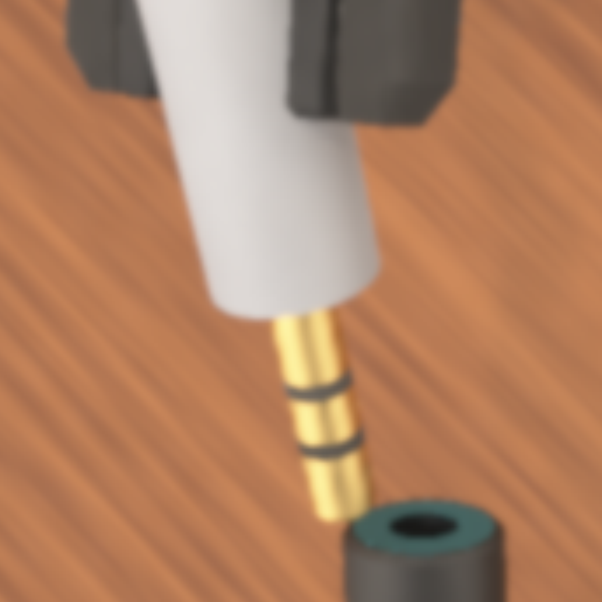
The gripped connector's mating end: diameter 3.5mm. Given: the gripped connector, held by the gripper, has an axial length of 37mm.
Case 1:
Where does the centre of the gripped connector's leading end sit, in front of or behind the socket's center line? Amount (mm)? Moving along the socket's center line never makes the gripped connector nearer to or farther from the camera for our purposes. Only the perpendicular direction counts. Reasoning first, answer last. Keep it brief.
Tip at [346, 509], socket at [423, 526]
Gap along the axis ≈ 1.5 mm
Pushed straight in, it lands at [347, 534]
Its miss has a component of 5.7 px toward the viewer
Scale that way ≈ 7.02 px/mm
Offset = 5.7 / 7.02 = 0.8 mm
So: 0.8 mm in front
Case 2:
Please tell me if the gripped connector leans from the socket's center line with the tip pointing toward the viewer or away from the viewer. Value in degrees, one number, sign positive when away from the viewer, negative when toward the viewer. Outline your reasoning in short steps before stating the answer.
If it were straight, the gripped connector would be seen about 68° from end-on
It's seen about 58° from end-on
Its rear end leans 68 - 58 = 10° toward the viewer, so its tip points away from the viewer
So: 10
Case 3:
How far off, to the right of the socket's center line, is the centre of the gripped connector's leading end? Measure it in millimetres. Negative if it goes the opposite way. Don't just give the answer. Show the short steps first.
Tip at [346, 509], socket at [423, 526]
Gap along the axis ≈ 1.5 mm
Pushed straight in, it lands at [347, 534]
Its miss has a component of 76.1 px to the left
Scale that way ≈ 18.43 px/mm
Offset = 76.1 / 18.43 = 4.1 mm
So: -4.1
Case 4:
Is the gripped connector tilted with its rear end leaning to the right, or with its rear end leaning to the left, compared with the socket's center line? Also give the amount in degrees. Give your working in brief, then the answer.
Tip at [346, 509]
20 mm back along its center line: [270, 165]
If it were straight, that would be at [332, 136]
The difference has a component of 59.6 px to the left
At about 20.46 px/mm, that's 59.6 / 20.46 = 2.9 mm
Its rear end leans asin(2.9 / 20) = 8° that way, so its tip points to the right
So: 8 degrees left
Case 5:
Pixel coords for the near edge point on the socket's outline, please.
[424, 540]
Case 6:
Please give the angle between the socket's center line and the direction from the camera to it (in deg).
68
